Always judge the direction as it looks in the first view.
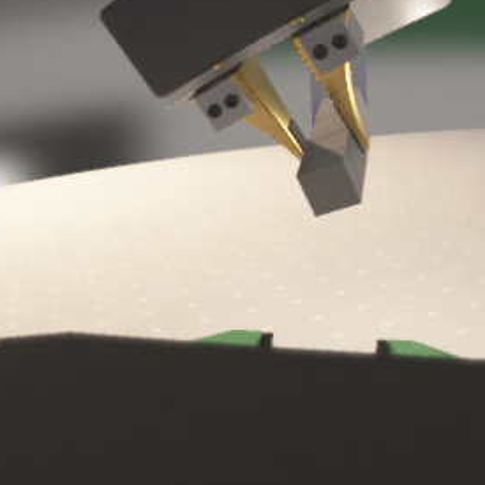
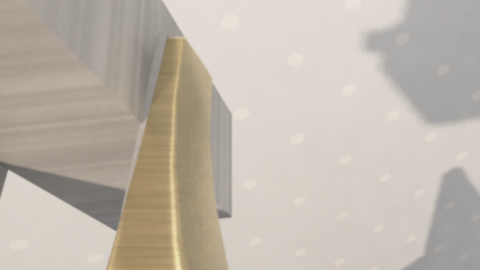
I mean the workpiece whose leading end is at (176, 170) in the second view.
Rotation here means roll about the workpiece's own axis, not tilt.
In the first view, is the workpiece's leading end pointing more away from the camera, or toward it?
Toward
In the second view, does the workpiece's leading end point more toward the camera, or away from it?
Away
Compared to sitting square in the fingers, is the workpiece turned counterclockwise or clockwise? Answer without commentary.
Clockwise
